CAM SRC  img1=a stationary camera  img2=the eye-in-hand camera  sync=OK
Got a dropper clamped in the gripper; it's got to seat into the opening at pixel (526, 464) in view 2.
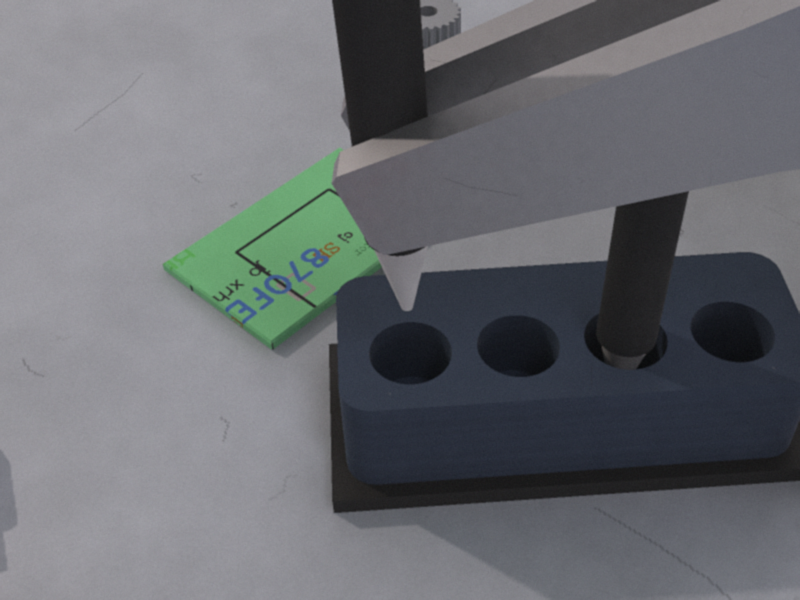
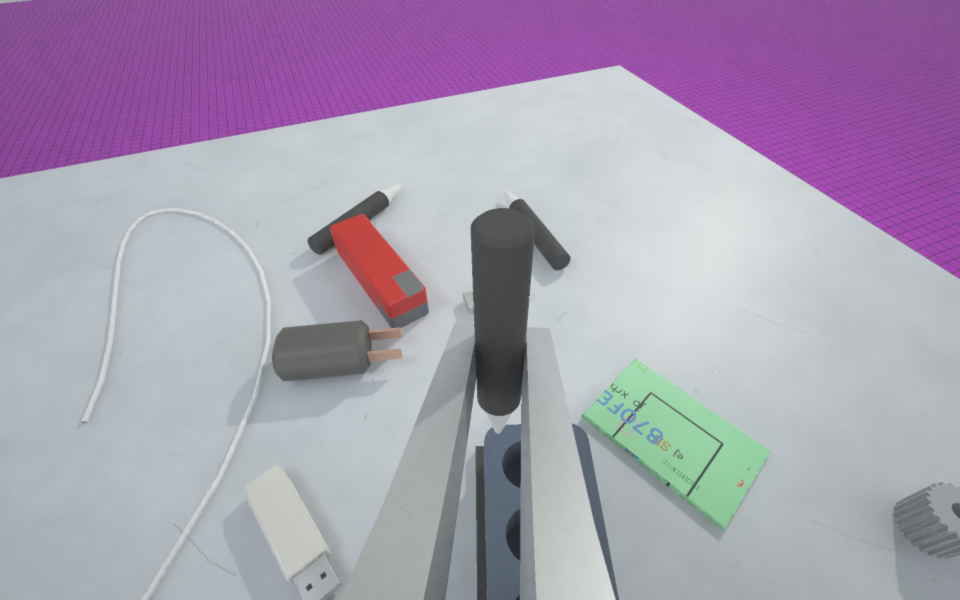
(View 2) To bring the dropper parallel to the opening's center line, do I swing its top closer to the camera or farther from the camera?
closer
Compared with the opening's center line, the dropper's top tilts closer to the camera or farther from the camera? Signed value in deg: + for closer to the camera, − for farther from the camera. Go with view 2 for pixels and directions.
-3
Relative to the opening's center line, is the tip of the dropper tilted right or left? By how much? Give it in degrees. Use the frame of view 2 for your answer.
1° right
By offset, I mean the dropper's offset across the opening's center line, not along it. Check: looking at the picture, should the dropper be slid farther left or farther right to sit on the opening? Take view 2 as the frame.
Farther right
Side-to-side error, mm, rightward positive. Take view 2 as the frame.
-10.6 mm
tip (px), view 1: [407, 307]
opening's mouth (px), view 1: [410, 352]
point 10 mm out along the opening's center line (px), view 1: [409, 320]
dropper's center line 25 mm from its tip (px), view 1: [397, 206]
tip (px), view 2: [498, 430]
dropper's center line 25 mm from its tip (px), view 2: [499, 385]
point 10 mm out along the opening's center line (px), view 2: [528, 452]
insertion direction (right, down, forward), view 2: [0.00, 0.67, 0.74]
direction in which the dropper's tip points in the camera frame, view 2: [0.01, 0.71, 0.71]
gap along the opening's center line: 25.0 mm
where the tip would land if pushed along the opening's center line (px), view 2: [496, 462]
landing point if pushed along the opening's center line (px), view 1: [409, 391]
